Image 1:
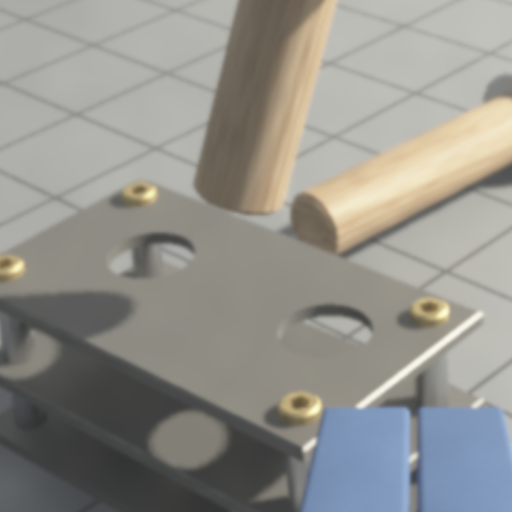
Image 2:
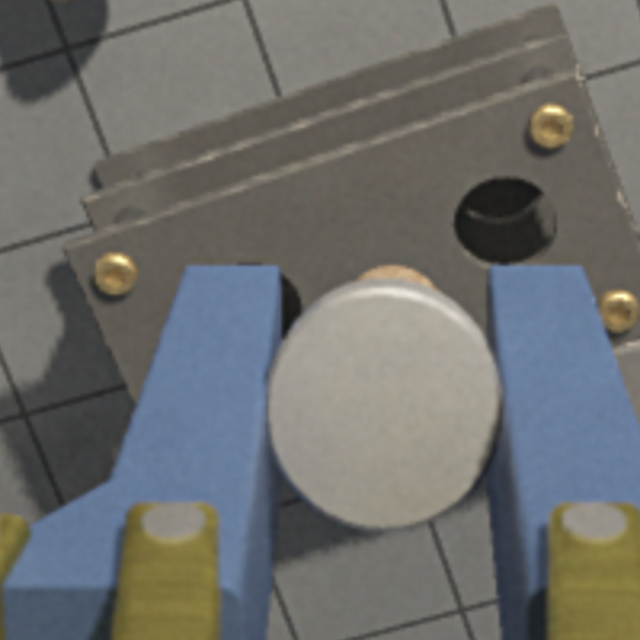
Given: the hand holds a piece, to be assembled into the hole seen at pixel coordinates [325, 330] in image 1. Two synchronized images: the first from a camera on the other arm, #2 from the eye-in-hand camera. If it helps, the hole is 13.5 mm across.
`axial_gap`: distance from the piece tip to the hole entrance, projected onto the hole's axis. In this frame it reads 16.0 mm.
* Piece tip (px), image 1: (236, 200)
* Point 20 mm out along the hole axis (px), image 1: (316, 207)
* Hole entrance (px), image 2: (505, 224)
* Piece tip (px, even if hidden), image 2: (391, 319)
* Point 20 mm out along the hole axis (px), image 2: (516, 295)
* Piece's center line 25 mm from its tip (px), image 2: (389, 346)
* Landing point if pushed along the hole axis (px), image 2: (391, 261)
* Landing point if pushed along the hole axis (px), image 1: (245, 294)
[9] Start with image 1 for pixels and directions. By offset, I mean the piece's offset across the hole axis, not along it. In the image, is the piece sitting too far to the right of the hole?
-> No
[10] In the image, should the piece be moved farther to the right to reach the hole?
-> Yes
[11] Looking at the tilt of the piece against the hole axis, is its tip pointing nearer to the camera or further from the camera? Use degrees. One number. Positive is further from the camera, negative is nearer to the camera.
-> -10.0
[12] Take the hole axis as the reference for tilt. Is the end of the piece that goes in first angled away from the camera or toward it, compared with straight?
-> toward
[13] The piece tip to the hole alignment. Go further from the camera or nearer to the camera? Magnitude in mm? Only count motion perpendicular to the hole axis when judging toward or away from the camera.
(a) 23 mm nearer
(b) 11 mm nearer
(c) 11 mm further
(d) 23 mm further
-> b
